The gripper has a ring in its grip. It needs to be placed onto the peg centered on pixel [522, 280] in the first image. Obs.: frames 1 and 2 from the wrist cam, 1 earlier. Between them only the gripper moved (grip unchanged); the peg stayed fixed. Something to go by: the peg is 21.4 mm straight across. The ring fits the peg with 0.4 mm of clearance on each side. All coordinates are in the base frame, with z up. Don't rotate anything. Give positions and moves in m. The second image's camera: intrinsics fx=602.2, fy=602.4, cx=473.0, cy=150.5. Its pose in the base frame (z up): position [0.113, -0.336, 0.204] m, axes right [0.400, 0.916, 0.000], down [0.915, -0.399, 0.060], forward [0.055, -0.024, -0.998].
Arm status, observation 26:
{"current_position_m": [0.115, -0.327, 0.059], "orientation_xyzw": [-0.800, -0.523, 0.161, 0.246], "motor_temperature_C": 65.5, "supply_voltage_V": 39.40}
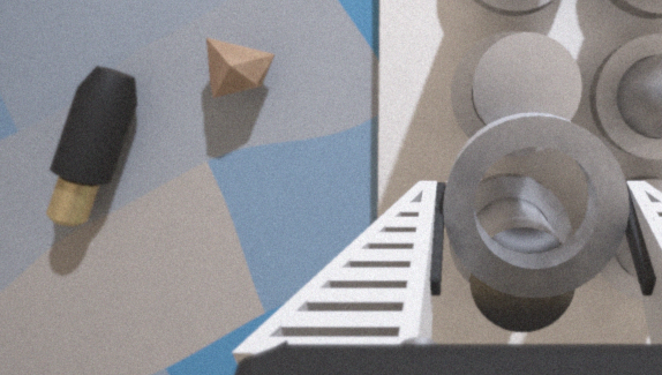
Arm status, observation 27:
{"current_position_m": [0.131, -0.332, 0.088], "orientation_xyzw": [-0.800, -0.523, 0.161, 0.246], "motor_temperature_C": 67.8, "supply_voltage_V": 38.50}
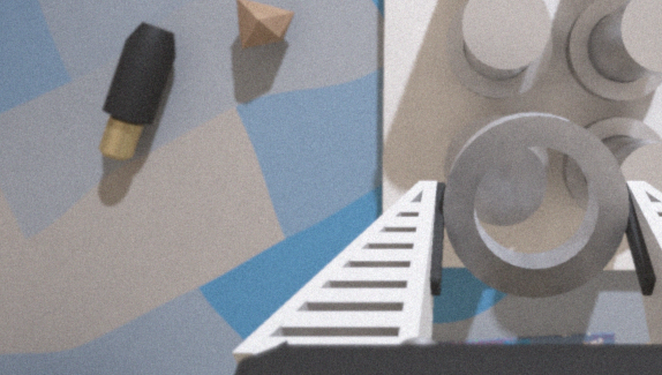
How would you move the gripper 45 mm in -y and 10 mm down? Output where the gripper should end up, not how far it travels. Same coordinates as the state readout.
[0.131, -0.377, 0.078]
